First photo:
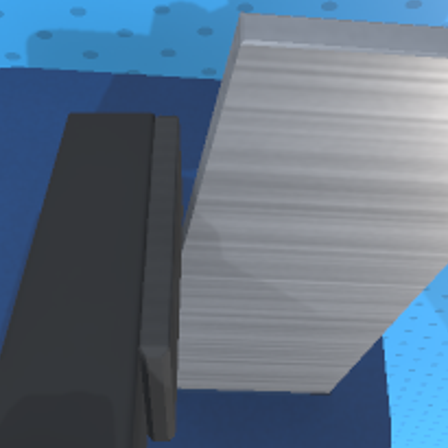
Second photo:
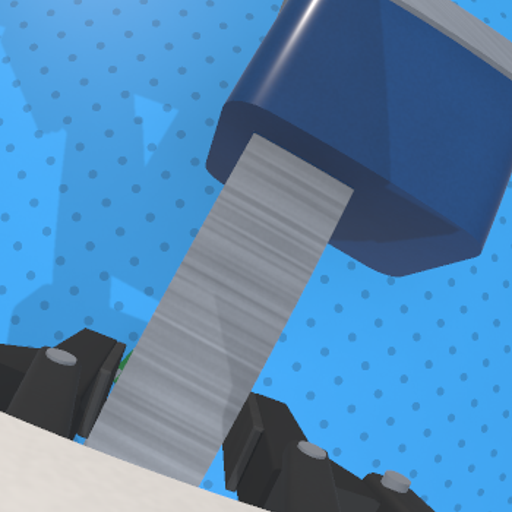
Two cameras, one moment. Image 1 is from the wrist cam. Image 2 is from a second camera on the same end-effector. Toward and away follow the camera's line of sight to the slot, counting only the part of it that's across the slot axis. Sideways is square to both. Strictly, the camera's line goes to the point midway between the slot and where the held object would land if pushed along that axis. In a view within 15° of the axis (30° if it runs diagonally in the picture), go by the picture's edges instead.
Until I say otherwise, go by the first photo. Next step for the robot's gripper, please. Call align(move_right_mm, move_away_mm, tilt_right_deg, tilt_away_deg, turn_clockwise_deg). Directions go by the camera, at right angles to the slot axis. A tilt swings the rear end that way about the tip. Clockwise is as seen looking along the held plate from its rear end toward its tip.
align(0.0, 0.0, 0, 0, 0)
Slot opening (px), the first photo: (236,380)
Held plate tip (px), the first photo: (237,381)
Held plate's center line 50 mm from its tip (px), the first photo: (322,233)
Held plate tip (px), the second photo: (303,162)
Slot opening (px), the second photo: (303,161)
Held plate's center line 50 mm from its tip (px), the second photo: (185,383)
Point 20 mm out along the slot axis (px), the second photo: (259,246)
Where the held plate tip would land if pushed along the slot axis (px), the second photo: (304,161)
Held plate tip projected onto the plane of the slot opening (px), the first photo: (236,381)
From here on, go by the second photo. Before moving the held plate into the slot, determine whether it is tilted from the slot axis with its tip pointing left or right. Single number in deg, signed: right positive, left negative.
0
